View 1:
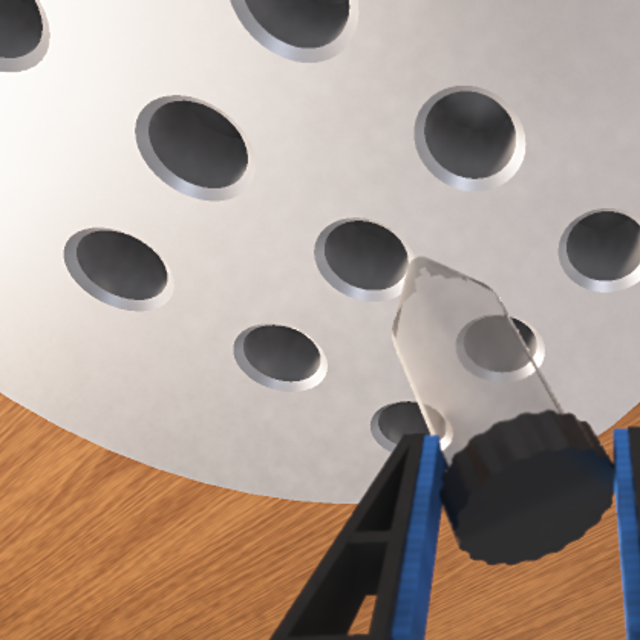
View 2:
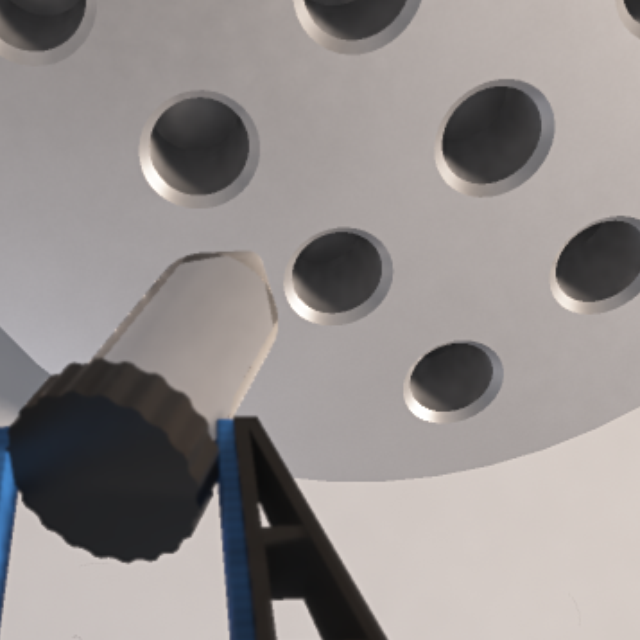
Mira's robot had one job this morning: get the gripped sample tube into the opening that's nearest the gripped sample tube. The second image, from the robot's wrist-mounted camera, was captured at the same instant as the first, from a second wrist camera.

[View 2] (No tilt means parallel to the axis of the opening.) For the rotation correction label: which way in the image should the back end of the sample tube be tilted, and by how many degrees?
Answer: Right, 21°

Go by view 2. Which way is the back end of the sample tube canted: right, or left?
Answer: It's canted left.

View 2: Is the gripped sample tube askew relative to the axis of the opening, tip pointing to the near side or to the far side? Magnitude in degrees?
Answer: 5° to the far side

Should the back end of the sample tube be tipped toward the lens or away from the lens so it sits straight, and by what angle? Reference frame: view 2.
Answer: Away from the lens, 5°
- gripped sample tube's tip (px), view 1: x=420, y=267
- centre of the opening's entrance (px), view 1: x=470, y=141
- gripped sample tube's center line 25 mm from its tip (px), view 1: x=464, y=356
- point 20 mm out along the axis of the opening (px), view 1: x=463, y=188
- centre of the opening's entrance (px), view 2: x=199, y=151
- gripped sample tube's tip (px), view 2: x=248, y=264
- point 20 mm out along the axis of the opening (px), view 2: x=204, y=195
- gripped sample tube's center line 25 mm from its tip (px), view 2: x=197, y=340
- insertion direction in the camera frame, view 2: [-0.05, -0.63, 0.77]
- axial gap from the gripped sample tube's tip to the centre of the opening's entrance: 46.7 mm
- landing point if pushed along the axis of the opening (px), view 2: x=229, y=150
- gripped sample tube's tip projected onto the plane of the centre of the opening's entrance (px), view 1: x=443, y=142
